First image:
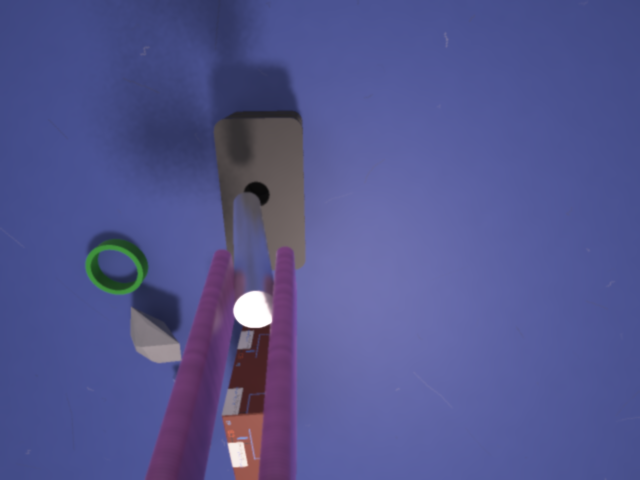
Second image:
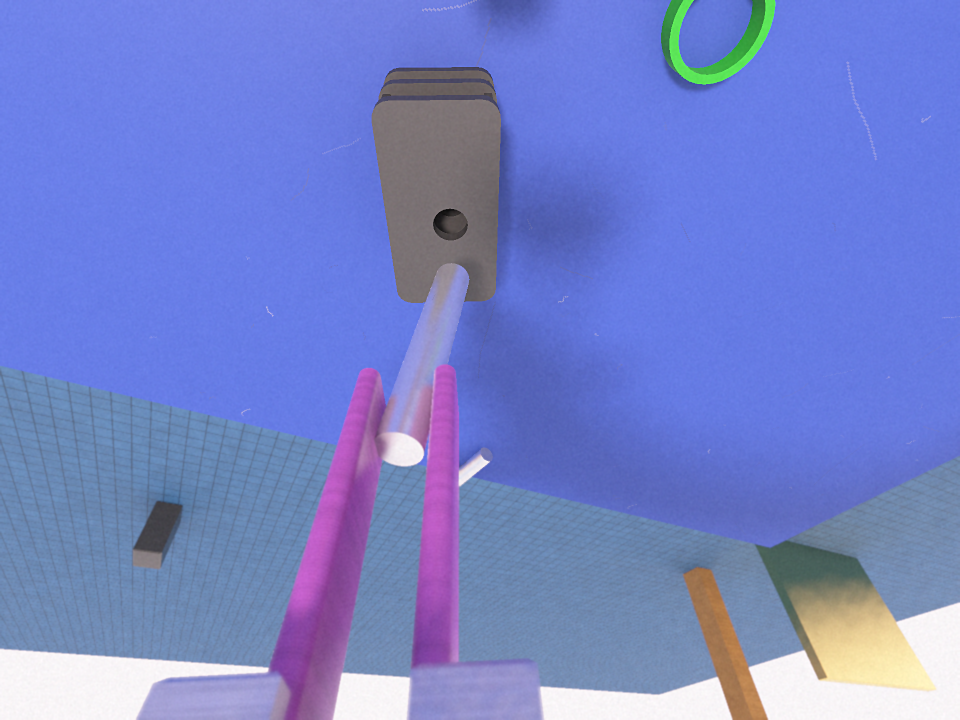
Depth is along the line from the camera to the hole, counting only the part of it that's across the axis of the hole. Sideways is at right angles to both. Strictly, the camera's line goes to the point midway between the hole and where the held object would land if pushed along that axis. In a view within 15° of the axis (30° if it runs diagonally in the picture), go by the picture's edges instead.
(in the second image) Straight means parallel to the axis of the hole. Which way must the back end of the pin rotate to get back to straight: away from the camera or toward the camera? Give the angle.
Away from the camera, 3.9°

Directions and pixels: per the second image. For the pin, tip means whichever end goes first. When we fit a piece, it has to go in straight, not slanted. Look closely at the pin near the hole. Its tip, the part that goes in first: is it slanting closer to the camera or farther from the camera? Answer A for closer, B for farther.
B

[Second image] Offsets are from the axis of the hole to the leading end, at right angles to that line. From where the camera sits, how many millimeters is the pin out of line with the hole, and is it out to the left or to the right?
1.0 mm, to the right

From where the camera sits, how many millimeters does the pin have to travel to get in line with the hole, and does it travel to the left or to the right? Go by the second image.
1.0 mm, to the left

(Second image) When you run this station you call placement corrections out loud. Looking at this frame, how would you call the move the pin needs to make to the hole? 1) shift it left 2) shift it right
1

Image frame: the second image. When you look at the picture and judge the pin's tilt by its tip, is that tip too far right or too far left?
The tip is too far right.

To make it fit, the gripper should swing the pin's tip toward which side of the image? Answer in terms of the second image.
Left

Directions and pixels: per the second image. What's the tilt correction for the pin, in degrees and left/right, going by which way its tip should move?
9.2° left

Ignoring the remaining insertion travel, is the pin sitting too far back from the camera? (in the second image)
Yes.

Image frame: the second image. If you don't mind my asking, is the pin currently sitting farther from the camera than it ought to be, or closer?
farther

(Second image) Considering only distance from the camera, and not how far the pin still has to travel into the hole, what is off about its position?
It is too far from the camera
